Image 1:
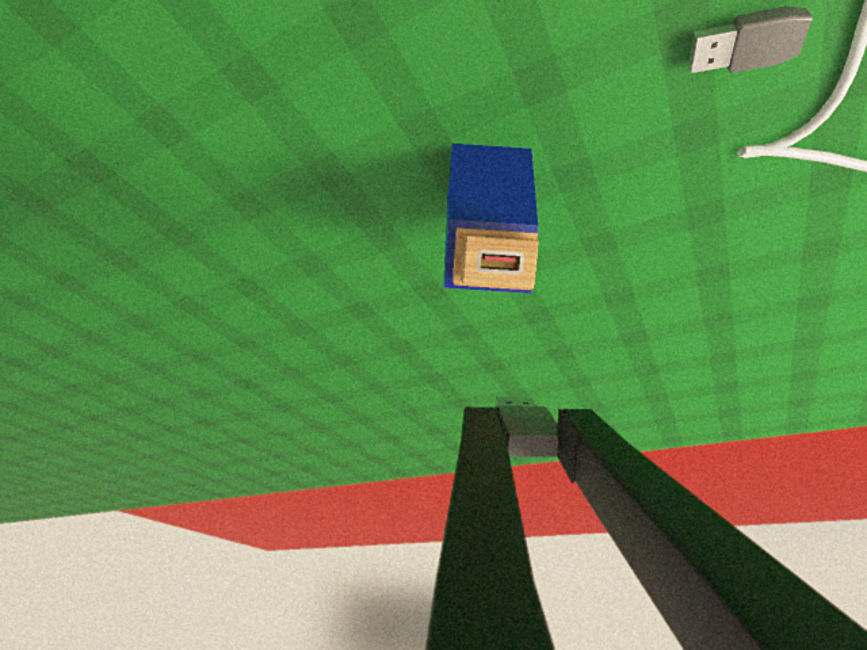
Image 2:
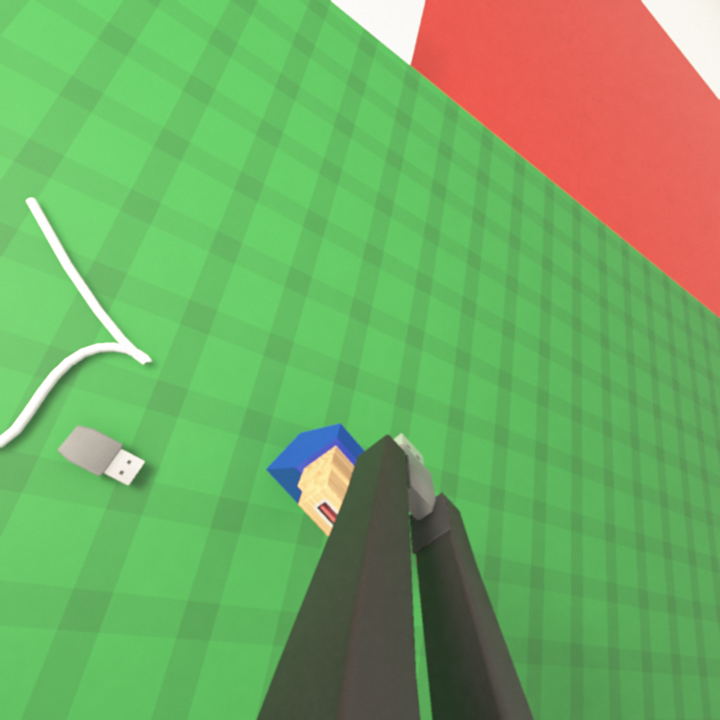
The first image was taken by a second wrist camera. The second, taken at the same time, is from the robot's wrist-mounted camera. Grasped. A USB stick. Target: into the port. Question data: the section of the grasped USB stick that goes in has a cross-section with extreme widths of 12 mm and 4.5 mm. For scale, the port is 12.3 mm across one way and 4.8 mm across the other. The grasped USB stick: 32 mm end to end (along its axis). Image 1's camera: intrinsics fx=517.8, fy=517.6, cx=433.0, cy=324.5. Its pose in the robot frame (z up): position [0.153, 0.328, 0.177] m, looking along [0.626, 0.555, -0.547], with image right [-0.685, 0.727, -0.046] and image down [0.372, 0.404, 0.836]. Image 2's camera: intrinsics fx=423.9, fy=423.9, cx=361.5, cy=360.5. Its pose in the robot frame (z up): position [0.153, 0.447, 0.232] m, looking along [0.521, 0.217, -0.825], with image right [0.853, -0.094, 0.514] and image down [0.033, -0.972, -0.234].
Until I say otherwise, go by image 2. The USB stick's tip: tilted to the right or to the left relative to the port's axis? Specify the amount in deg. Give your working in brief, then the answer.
Tip at [407, 448]
30 mm back along its center line: [411, 496]
If it were straight, that would be at [411, 496]
The difference has a component of 0.0 px to the left
At about 3.42 px/mm, that's 0.0 / 3.42 = 0.0 mm
Its rear end leans asin(0.0 / 30) = 0° that way
=> 0 degrees
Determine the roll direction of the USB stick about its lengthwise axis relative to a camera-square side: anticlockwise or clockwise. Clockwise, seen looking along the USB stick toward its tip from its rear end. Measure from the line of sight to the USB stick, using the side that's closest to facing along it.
Anticlockwise
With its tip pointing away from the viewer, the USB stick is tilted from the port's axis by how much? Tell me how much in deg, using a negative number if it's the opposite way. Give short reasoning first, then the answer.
If it were straight, the USB stick would be seen about 28° from end-on
It's seen about 28° from end-on
Its rear end leans 28 - 28 = 0°
=> 0
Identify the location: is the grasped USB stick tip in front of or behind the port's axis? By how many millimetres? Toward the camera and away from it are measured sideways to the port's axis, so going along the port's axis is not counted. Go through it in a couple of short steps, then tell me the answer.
Tip at [407, 448], port at [330, 515]
Gap along the axis ≈ 5.7 mm
Pushed straight in, it lands at [407, 440]
Its miss has a component of 81.5 px toward the viewer
Scale that way ≈ 2.28 px/mm
Offset = 81.5 / 2.28 = 35.7 mm
=> 35.7 mm in front
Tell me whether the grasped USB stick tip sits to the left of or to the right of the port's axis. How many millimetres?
26.8 mm right
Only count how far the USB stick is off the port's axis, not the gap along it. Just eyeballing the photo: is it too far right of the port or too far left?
It's too far right.
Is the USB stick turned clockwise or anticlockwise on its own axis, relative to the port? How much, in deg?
3 degrees anticlockwise
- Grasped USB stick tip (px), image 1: [513, 403]
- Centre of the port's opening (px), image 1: [500, 262]
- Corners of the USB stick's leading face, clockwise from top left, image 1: [495, 396], [533, 397], [532, 410], [494, 409]
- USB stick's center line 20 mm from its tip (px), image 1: [524, 427]
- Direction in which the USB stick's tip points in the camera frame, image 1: [0.00, -0.19, 0.98]
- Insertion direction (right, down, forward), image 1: [0.00, -0.19, 0.98]
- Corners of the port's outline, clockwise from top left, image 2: [316, 507], [325, 501], [344, 522], [335, 528]
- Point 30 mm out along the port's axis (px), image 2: [318, 571]
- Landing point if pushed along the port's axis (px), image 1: [511, 397]
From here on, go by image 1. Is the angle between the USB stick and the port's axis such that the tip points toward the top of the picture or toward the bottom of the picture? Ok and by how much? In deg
0 degrees
